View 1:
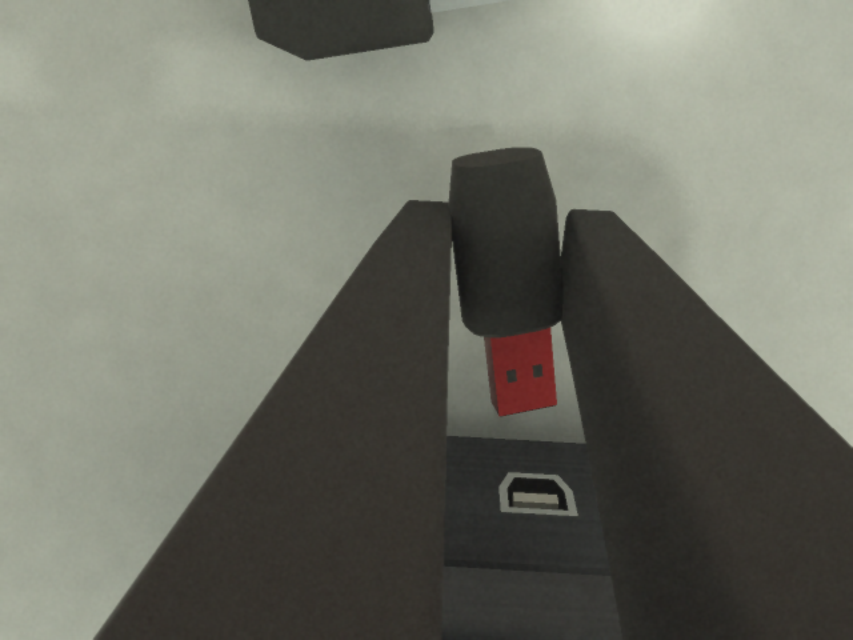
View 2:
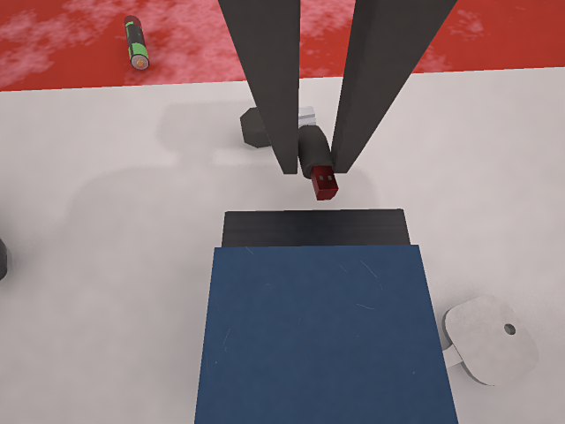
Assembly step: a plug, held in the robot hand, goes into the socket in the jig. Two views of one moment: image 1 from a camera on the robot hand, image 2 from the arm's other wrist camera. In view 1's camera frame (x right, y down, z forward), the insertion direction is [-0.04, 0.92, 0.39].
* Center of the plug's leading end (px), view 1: (520, 400)
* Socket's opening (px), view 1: (536, 493)
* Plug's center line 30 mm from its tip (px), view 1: (499, 185)
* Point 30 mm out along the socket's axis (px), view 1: (558, 299)
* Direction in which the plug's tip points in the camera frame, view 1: [0.13, 0.92, 0.36]
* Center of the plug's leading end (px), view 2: (326, 195)
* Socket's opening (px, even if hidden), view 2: (338, 230)
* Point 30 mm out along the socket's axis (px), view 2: (332, 164)
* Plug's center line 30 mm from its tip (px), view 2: (309, 138)
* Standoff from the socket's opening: 15.1 mm
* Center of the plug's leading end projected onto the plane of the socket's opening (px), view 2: (329, 230)
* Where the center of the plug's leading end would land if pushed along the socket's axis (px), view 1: (511, 492)

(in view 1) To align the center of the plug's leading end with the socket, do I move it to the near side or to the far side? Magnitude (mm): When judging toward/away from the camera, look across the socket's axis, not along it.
Far side, 0.7 mm

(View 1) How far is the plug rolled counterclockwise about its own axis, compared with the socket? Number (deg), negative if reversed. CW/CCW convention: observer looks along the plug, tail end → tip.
12

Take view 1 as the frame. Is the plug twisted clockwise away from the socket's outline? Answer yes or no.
No

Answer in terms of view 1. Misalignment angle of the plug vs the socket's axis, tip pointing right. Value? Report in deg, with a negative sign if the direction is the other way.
10

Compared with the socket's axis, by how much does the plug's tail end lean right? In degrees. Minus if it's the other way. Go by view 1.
-10

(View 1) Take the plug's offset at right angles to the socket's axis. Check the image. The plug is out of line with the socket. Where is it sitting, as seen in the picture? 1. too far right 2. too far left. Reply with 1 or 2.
2

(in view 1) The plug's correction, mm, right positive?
3.5 mm

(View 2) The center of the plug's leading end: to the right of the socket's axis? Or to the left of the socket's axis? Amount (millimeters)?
Left, 3.5 mm

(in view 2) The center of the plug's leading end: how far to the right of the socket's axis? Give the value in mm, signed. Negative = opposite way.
-3.5
